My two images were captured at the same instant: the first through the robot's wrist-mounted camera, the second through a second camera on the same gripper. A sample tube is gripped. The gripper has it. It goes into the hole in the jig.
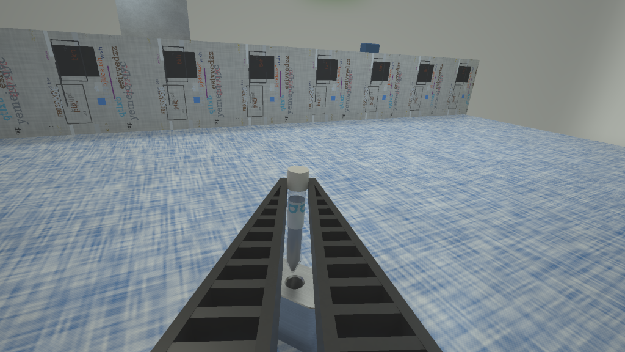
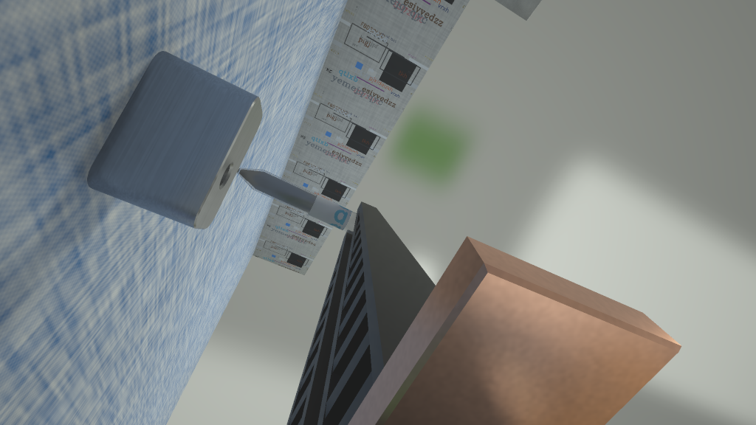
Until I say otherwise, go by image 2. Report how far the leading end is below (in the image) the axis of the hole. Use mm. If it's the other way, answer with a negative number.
-3.9

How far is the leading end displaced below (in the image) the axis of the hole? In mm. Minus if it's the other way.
-3.9

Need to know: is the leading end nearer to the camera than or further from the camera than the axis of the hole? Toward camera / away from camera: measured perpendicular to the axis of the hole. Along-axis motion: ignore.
further

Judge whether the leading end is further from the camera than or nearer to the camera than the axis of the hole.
further

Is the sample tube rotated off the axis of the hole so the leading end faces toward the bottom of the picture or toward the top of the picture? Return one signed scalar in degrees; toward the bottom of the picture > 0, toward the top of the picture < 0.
-1

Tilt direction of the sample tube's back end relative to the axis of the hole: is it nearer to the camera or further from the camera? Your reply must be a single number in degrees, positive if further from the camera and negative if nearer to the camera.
1

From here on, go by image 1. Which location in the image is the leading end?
(292, 271)

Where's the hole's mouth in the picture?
(294, 281)

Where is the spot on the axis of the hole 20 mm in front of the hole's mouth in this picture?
(295, 254)

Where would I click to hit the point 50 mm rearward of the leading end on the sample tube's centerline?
(296, 198)

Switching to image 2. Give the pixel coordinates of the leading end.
(238, 170)

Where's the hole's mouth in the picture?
(226, 175)

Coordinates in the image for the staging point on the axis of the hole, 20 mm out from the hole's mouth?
(274, 196)

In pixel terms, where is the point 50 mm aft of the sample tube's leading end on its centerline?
(347, 220)

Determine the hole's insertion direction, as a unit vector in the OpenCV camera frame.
[-0.89, -0.40, -0.22]

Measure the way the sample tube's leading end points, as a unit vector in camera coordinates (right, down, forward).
[-0.88, -0.42, -0.23]

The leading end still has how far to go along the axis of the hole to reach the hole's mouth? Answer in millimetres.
2.2 mm

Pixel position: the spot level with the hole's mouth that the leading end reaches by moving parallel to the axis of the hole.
(233, 168)

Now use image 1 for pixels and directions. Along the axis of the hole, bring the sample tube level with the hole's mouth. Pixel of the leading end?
(292, 274)

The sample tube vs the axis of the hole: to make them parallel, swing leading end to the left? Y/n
no

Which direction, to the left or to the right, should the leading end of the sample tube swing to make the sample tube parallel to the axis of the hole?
right
